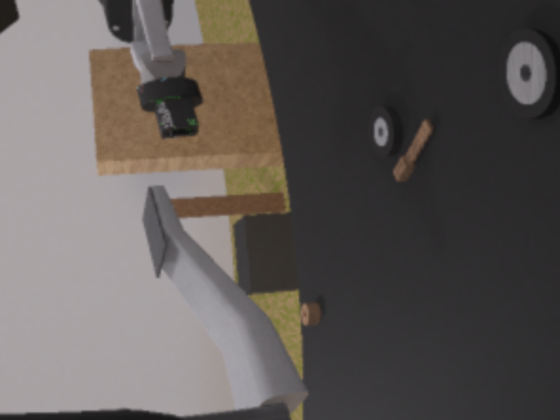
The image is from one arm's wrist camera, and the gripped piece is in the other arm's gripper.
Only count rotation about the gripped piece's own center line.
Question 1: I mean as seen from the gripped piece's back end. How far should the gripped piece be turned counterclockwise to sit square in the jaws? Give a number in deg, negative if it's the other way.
0
